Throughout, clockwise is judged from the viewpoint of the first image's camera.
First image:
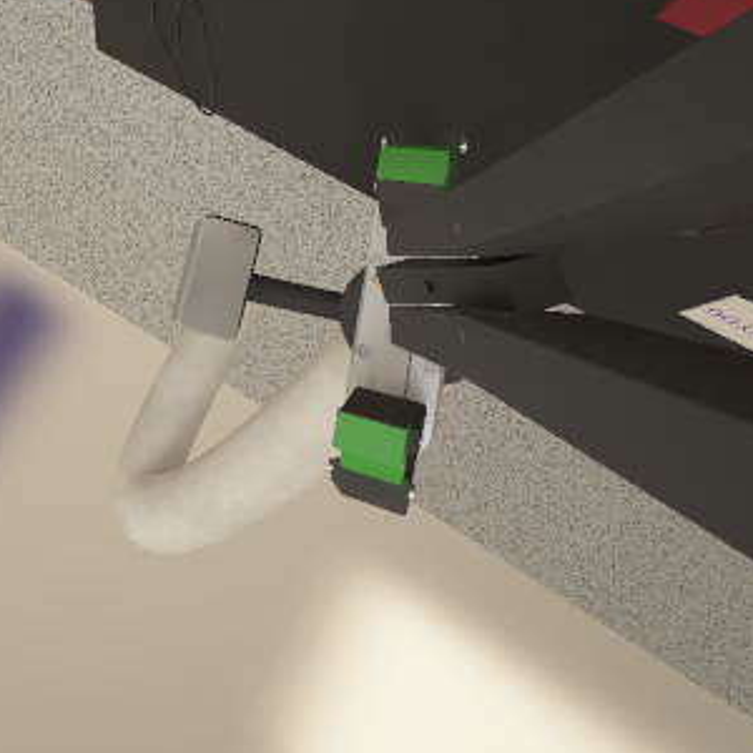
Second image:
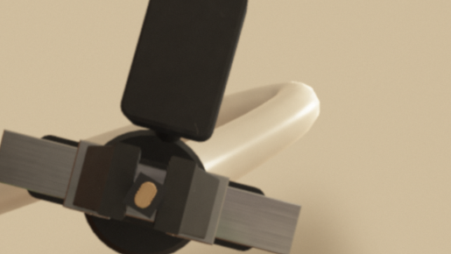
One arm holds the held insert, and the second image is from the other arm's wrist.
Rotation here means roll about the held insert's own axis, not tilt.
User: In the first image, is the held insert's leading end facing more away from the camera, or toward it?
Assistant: away

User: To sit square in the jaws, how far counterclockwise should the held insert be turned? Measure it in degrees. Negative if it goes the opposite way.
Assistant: -16
